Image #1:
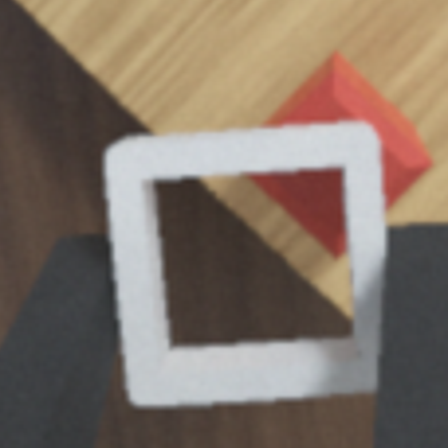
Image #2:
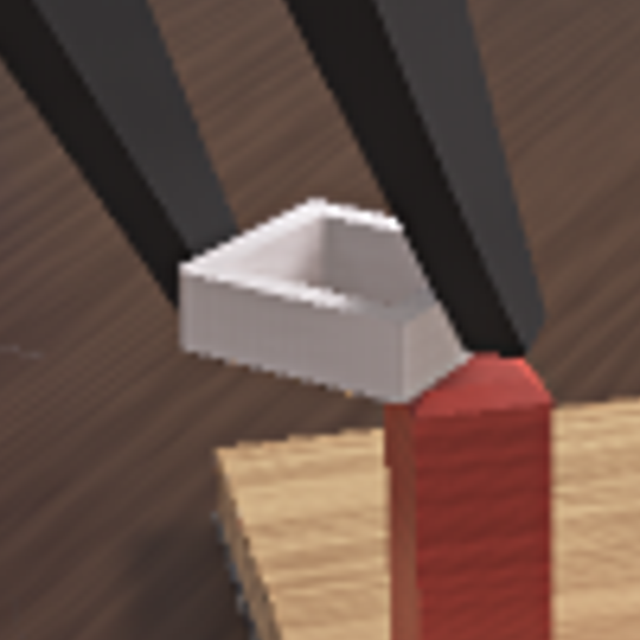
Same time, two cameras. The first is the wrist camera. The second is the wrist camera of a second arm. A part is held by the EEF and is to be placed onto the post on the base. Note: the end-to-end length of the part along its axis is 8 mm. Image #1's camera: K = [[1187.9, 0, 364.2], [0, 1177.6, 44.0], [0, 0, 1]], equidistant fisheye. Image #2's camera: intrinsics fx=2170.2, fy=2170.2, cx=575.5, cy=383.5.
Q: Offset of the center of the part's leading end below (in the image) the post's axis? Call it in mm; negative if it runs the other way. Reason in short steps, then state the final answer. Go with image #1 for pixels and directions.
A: Leading end at (253, 254), post at (335, 168)
Gap along the axis ≈ 4.2 mm
Pushed straight on, it lands at (256, 245)
Its miss has a component of 76.4 px down in the image
Scale that way ≈ 9.64 px/mm
Offset = 76.4 / 9.64 = 7.9 mm
Answer: +7.9

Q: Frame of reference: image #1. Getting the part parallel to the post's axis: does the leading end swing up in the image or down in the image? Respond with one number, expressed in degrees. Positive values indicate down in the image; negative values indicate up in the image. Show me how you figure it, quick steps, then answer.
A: Leading end at (253, 254)
10 mm back along its center line: (250, 275)
If it were straight, that would be at (246, 279)
The difference has a component of 4.1 px up in the image
At about 10.66 px/mm, that's 4.1 / 10.66 = 0.4 mm
Its tail end leans asin(0.4 / 10) = 2° that way, so its leading end points down in the image
Answer: -2

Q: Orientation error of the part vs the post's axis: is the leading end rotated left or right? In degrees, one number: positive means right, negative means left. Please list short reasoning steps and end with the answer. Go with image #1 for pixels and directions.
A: Leading end at (253, 254)
10 mm back along its center line: (250, 275)
If it were straight, that would be at (246, 279)
The difference has a component of 4.4 px right
At about 11.12 px/mm, that's 4.4 / 11.12 = 0.4 mm
Its tail end leans asin(0.4 / 10) = 2° that way, so its leading end points left
Answer: -2
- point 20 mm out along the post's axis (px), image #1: (335, 206)
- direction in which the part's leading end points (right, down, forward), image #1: [-0.06, -0.01, 1.00]
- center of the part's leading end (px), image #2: (353, 336)
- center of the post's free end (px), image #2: (466, 364)
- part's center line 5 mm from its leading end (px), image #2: (354, 289)
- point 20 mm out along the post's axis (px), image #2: (463, 174)
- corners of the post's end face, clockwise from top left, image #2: (405, 350), (502, 339), (528, 378), (428, 389)
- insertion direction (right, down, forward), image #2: [-0.01, 0.91, 0.41]
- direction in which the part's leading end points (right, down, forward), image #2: [-0.06, 0.92, 0.39]
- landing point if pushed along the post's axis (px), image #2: (355, 375)
